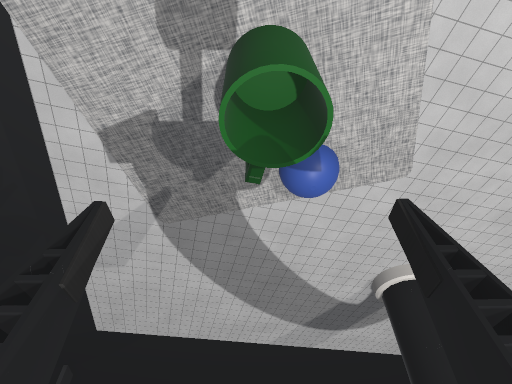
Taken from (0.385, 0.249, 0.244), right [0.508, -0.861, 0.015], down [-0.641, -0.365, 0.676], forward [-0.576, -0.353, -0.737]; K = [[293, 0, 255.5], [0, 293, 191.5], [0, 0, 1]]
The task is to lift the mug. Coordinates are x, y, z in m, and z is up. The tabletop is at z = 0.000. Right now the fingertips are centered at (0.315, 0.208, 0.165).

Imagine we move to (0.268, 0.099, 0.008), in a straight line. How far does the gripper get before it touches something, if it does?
About 0.138 m

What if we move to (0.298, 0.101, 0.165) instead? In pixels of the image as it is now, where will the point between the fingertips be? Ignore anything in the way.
(405, 294)

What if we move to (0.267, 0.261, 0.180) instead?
(69, 265)
